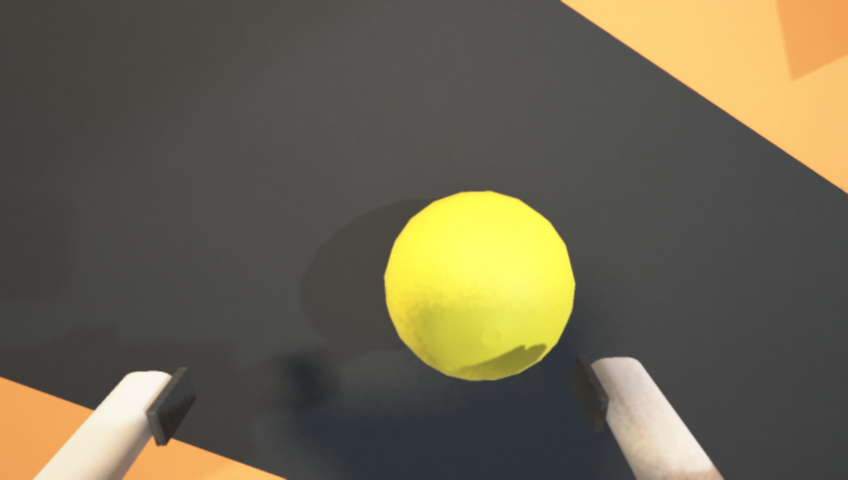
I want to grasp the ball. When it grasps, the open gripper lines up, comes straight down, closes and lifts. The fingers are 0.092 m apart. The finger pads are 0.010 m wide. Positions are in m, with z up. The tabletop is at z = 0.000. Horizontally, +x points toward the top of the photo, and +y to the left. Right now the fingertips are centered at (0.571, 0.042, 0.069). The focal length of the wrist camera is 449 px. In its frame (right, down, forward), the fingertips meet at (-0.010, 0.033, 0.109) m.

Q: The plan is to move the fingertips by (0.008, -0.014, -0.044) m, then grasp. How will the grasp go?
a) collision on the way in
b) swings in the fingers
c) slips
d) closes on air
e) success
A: e

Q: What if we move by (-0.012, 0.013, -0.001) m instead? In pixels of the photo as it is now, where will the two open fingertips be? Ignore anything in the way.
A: (153, 417) and (514, 406)

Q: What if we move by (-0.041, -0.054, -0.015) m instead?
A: (418, 455) and (715, 445)

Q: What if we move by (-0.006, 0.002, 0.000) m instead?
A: (188, 403) and (560, 391)

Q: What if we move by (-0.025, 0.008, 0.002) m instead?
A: (178, 464) and (532, 453)

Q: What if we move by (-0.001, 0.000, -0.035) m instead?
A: (244, 310) and (537, 302)
